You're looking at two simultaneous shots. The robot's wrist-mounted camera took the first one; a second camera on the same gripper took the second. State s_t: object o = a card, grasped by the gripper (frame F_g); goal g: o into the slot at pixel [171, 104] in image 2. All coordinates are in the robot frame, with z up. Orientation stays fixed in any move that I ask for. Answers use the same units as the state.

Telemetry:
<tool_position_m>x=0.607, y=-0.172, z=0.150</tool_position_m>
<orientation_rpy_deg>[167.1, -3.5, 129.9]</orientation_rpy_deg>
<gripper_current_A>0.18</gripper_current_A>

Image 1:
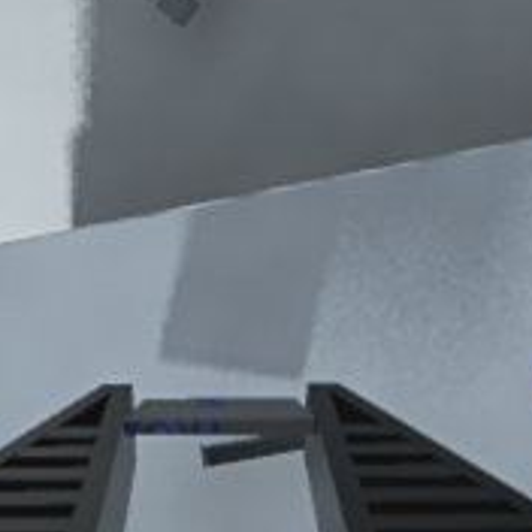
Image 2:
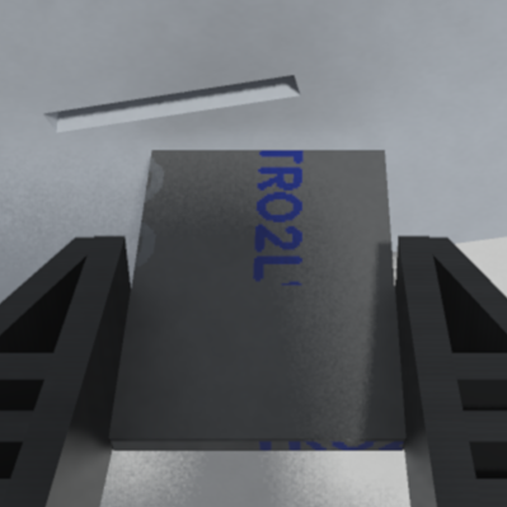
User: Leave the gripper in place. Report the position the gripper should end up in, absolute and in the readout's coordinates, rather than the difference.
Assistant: x=0.607, y=-0.172, z=0.150
